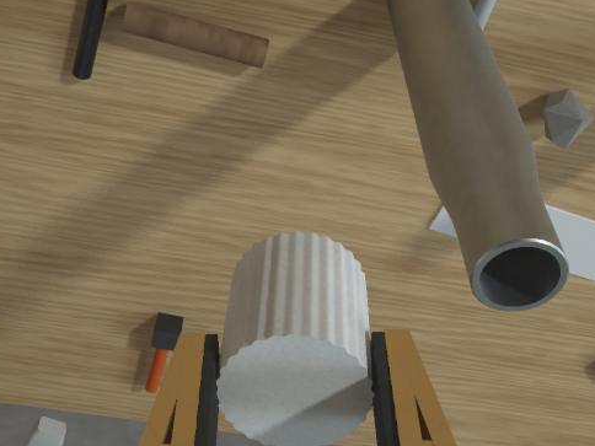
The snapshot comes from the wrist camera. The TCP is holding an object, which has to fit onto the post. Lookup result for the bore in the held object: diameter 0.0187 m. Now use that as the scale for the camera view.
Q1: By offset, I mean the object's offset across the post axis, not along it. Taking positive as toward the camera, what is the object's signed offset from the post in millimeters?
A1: +9.0 mm
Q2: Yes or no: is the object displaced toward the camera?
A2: Yes
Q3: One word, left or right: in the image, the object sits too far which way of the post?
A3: left
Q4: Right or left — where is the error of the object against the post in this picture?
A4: Left
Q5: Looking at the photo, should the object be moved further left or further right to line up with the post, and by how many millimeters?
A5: Further right, 38.0 mm
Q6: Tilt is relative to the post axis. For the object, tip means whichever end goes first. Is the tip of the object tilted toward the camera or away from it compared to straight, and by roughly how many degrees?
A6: Away from the camera, 5°
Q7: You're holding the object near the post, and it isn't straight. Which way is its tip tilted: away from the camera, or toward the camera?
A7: away
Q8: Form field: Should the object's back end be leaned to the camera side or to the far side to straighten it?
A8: The back end should be leaned 5° to the far side.
